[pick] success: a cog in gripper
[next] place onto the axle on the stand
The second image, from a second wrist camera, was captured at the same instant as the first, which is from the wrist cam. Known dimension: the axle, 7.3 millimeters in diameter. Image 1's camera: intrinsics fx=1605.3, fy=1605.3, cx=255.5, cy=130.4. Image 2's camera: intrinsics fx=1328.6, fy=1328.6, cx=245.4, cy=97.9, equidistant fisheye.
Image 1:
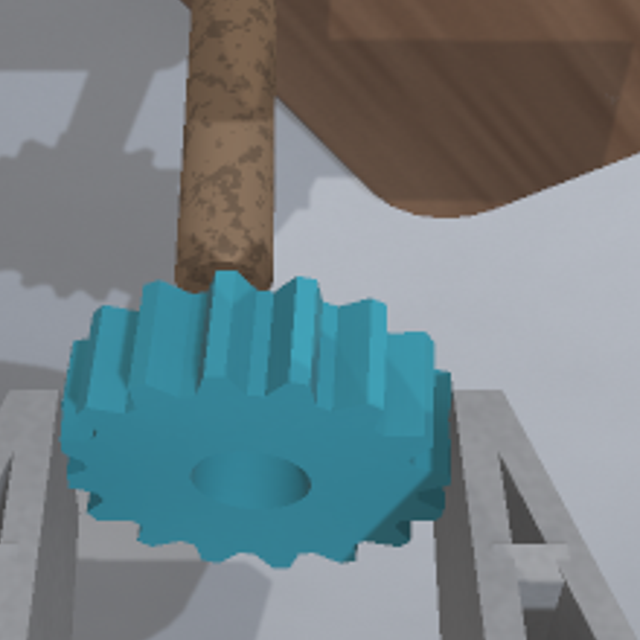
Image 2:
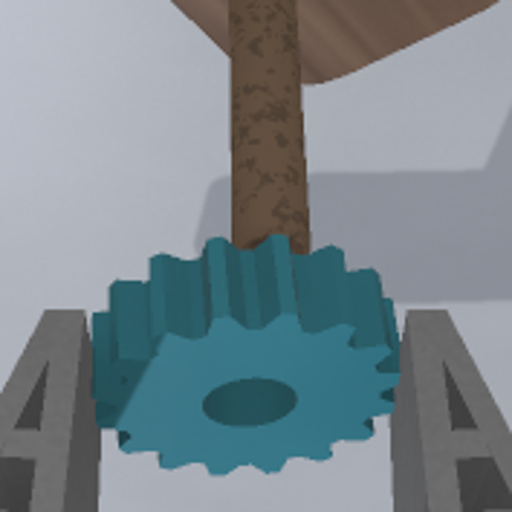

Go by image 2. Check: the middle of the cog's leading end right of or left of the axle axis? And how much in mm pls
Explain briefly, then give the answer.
Leading end at (242, 327), axle at (271, 254)
Gap along the axis ≈ 7.9 mm
Pushed straight on, it lands at (241, 254)
Its miss has a component of 30.4 px left
Scale that way ≈ 10.97 px/mm
Offset = 30.4 / 10.97 = 2.8 mm
=> Left, 2.8 mm
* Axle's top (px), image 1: (223, 286)
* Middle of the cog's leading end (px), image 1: (260, 380)
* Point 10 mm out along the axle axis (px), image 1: (219, 404)
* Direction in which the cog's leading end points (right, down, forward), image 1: [0.08, -0.77, 0.64]
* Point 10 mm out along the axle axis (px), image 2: (275, 348)
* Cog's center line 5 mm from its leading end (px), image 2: (247, 375)
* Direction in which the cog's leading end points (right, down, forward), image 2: [-0.08, -0.72, 0.69]
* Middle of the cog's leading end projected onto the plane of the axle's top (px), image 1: (261, 287)
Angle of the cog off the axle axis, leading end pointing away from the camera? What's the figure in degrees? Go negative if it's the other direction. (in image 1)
-2
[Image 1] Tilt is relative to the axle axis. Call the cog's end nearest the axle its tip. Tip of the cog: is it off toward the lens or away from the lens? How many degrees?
Toward the lens, 2°
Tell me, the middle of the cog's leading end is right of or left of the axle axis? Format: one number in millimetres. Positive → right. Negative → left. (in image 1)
2.8
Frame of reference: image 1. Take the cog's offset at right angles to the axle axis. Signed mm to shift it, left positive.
2.8 mm
